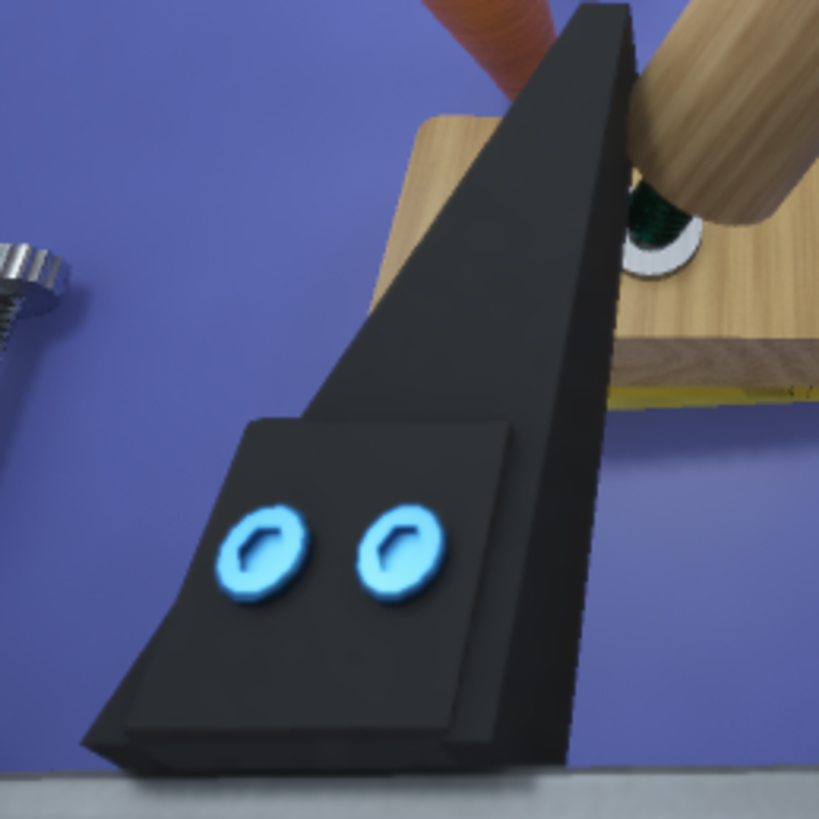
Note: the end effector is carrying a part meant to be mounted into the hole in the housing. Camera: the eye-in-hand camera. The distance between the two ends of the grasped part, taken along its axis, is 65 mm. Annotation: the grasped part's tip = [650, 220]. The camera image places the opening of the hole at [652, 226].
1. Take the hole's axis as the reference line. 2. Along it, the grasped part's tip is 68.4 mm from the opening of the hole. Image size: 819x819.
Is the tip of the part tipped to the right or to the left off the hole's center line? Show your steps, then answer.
Tip at [650, 220]
30 mm back along its center line: [781, 43]
If it were straight, that would be at [632, 79]
The difference has a component of 157.1 px to the right
At about 9.94 px/mm, that's 157.1 / 9.94 = 15.8 mm
Its rear end leans asin(15.8 / 30) = 32° that way, so its tip points to the left
=> left
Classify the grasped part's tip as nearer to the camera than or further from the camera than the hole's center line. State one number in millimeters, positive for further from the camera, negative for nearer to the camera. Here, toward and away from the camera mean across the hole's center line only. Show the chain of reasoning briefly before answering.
Tip at [650, 220], hole at [652, 226]
Gap along the axis ≈ 68.4 mm
Pushed straight in, it lands at [673, 399]
Its miss has a component of 173.4 px nearer to the camera
Scale that way ≈ 5.39 px/mm
Offset = 173.4 / 5.39 = 32.2 mm
=> -32.2
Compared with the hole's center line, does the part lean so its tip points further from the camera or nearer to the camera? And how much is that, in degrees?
12° nearer
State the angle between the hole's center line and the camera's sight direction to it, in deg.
26
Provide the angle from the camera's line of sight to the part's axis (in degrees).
48
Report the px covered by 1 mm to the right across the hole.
5.3
